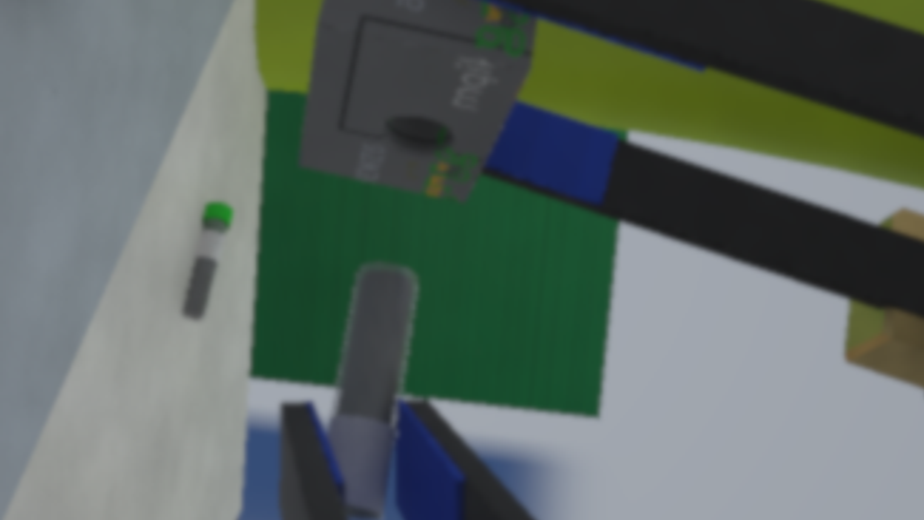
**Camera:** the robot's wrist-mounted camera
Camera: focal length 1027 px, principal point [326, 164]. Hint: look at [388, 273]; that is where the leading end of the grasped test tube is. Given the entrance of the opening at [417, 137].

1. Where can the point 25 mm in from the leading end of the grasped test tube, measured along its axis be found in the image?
[356, 461]
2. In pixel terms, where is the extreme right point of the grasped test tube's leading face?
[416, 278]
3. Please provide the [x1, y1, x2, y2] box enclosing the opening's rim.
[382, 118, 454, 155]
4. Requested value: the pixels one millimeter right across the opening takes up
7.1
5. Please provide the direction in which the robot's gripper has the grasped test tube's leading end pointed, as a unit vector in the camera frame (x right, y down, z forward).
[0.18, -0.87, 0.46]
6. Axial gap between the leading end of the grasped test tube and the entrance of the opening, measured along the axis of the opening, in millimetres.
20.4 mm
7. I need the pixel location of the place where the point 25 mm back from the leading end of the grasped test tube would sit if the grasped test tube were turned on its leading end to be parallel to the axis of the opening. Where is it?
[352, 461]
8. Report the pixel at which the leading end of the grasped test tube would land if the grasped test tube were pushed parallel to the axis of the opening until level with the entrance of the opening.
[413, 141]
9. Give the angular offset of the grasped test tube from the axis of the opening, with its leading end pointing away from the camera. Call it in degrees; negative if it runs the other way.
0
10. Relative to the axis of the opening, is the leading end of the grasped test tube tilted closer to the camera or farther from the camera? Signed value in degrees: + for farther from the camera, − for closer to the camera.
0
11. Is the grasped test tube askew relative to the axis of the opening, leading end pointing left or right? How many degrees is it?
left, 1°
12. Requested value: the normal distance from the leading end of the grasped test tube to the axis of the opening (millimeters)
1.4 mm
